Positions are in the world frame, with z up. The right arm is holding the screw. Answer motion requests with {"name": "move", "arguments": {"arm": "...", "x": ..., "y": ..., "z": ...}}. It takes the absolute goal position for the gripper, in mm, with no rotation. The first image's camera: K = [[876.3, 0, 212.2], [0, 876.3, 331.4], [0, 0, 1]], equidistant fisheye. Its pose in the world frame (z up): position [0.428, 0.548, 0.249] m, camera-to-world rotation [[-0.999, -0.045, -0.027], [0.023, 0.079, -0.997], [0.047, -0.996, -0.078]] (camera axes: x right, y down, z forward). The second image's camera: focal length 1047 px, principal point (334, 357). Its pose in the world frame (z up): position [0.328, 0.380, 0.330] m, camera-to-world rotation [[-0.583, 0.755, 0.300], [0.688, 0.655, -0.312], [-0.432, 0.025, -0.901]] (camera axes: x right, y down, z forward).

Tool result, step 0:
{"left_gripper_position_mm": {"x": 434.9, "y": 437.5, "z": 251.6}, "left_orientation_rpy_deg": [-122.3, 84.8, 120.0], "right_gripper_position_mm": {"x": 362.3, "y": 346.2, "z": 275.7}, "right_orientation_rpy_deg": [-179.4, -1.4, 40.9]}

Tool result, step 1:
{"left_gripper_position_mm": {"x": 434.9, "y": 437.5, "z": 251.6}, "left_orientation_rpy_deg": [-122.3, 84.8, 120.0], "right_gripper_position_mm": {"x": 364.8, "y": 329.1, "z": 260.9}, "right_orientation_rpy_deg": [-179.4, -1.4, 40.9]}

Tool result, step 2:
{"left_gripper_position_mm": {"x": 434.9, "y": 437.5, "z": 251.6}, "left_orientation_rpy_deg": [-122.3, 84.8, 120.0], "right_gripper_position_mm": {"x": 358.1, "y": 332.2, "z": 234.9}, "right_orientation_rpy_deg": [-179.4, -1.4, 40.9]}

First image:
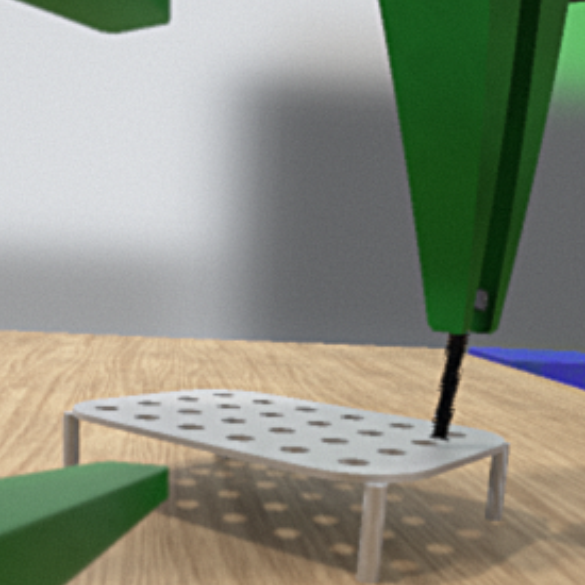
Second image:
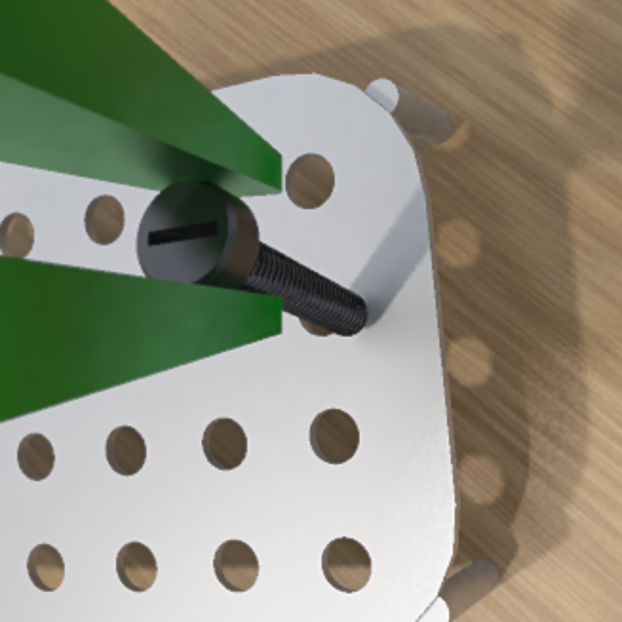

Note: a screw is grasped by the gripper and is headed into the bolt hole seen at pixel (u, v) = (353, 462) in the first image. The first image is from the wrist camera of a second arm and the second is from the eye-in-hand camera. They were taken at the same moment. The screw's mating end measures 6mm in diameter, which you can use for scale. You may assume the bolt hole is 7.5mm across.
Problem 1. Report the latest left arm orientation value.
[-122.3, 84.8, 120.0]
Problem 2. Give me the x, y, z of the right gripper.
{"x": 358.1, "y": 332.2, "z": 234.9}
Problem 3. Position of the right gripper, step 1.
{"x": 364.8, "y": 329.1, "z": 260.9}
